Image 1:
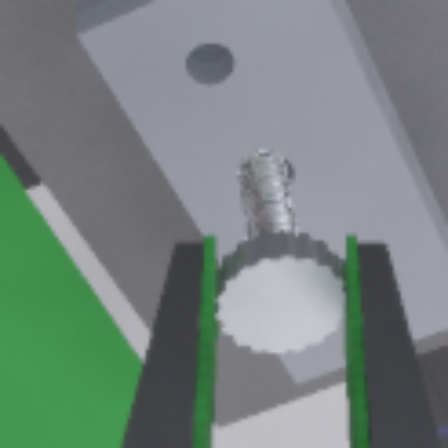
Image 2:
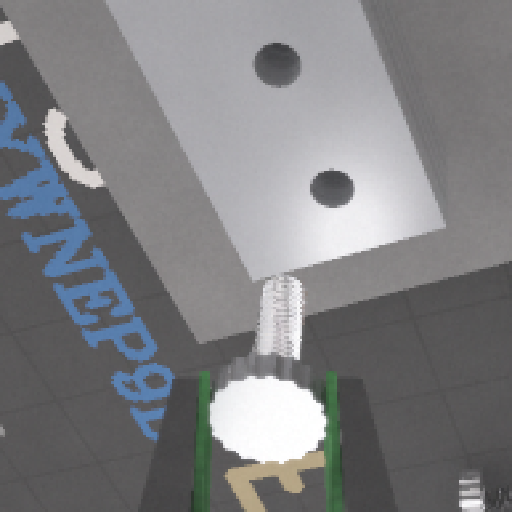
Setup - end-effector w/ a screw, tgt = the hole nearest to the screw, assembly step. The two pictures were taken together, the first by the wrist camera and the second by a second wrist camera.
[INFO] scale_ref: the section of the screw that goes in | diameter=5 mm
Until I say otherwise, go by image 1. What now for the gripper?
Shift the screw 4.0 mm left. Then push it straight in.
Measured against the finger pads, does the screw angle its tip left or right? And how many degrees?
left, 6°
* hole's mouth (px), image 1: [210, 64]
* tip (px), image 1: [262, 169]
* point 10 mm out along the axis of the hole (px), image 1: [216, 117]
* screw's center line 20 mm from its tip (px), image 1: [282, 304]
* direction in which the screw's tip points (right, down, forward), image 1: [-0.10, -0.70, 0.71]
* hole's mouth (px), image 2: [332, 189]
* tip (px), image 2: [285, 291]
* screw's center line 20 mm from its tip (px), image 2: [266, 418]
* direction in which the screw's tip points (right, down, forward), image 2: [0.10, -0.72, 0.68]
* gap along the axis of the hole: 19.7 mm
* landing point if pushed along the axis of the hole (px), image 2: [299, 188]
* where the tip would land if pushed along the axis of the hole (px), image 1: [245, 60]
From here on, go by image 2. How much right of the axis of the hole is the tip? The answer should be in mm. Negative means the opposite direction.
-3.9
